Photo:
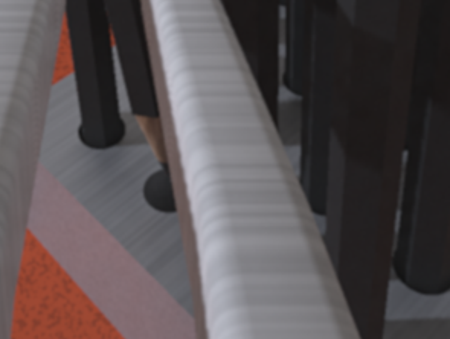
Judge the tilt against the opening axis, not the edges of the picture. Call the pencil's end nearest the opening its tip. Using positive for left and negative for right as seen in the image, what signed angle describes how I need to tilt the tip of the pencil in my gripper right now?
5°

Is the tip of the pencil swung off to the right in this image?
Yes.

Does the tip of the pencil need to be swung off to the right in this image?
No.
